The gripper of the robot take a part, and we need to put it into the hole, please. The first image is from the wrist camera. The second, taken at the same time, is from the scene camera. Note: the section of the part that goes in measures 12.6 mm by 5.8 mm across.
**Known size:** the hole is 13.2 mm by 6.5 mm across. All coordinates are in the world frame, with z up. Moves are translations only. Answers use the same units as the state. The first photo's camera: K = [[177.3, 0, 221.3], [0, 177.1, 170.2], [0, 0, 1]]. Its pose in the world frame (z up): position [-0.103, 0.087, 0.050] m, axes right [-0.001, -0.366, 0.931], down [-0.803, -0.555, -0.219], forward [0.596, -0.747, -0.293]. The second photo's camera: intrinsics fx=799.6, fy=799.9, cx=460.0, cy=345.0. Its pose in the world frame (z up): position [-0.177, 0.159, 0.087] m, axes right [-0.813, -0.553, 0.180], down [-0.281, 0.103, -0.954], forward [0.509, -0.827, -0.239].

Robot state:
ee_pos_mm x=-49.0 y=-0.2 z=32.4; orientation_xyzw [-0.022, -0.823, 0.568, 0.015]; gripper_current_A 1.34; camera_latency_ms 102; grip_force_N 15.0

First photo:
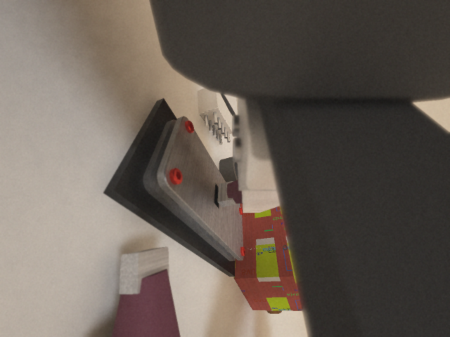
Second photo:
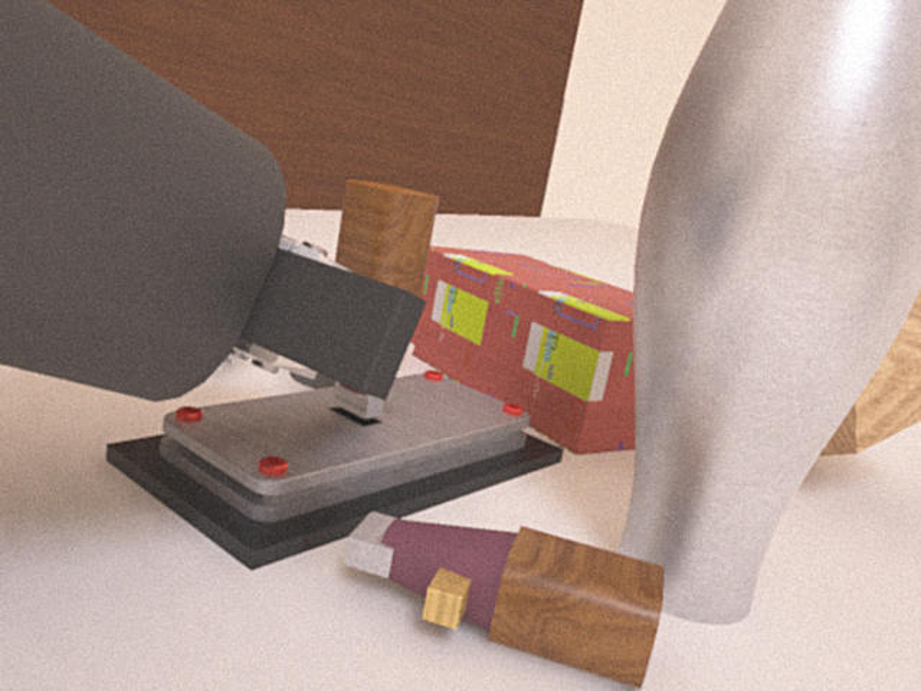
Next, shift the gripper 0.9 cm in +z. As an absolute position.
x=-49.0 y=-0.2 z=41.4
